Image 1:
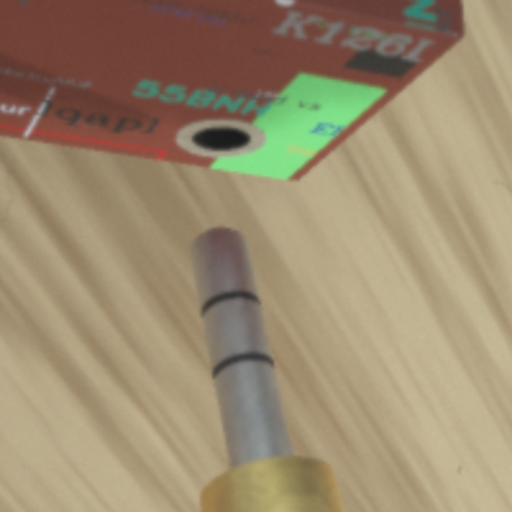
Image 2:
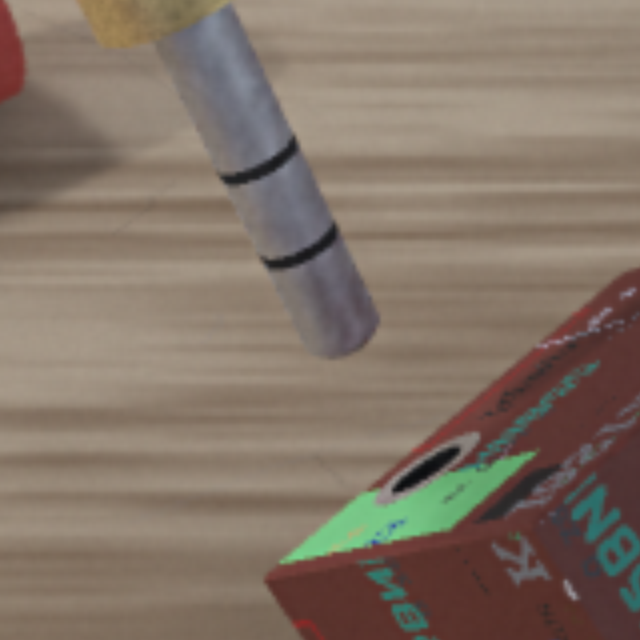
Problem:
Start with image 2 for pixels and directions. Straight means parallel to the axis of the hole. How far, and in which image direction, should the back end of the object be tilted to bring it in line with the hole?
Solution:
7° to the left
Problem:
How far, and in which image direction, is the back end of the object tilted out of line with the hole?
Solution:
7° to the right
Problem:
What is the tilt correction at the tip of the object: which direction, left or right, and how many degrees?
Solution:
Right, 7°
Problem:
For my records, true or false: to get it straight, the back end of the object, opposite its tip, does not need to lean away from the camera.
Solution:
False
